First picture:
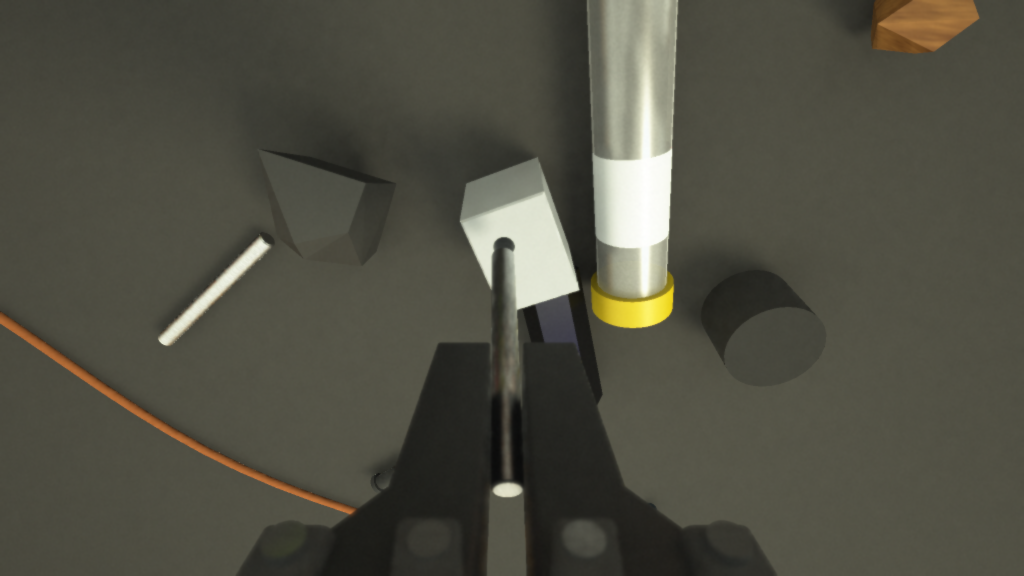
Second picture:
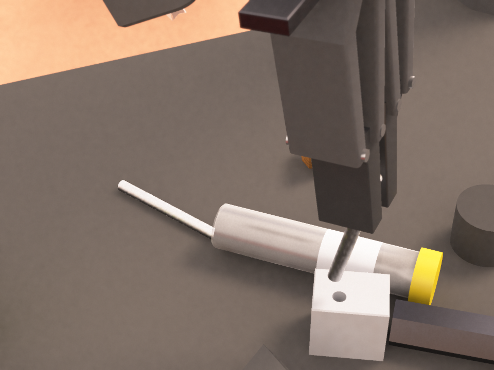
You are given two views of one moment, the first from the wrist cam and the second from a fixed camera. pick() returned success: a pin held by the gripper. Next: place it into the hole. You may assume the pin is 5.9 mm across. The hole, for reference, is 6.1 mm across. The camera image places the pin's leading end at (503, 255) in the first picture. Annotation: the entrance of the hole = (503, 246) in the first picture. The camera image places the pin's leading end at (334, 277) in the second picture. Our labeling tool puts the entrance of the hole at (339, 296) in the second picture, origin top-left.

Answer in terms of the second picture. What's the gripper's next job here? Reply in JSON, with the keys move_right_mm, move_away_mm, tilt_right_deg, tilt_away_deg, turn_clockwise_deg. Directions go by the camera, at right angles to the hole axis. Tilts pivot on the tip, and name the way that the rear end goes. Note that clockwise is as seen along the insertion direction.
{"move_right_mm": 2.9, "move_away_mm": -0.7, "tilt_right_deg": -11, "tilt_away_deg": 3, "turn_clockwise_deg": 0}
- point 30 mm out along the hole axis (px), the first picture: (504, 304)
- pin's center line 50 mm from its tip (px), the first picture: (506, 421)
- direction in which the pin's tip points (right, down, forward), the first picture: [-0.02, -0.67, 0.74]
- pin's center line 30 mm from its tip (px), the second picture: (352, 232)
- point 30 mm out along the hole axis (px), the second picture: (343, 248)
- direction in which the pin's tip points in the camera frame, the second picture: [-0.18, 0.67, 0.72]
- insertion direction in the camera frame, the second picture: [0.01, 0.74, 0.68]
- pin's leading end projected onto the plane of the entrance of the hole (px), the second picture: (332, 294)
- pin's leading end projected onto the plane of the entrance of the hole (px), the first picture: (502, 237)
